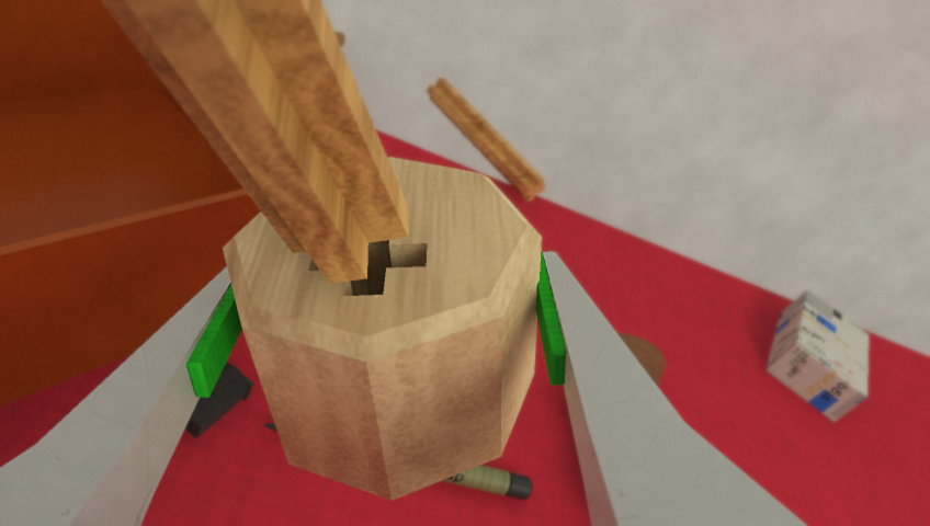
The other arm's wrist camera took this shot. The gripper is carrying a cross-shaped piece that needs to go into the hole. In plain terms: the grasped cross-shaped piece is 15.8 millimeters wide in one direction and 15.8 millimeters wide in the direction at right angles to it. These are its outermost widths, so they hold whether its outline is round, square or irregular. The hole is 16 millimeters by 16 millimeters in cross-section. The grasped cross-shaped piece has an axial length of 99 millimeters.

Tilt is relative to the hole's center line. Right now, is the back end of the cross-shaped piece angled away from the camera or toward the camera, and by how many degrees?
Toward the camera, 18 degrees
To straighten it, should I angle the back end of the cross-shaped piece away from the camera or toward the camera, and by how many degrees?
Away from the camera, 18 degrees
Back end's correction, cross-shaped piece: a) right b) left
a
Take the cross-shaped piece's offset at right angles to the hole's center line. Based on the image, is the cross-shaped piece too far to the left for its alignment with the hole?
Yes
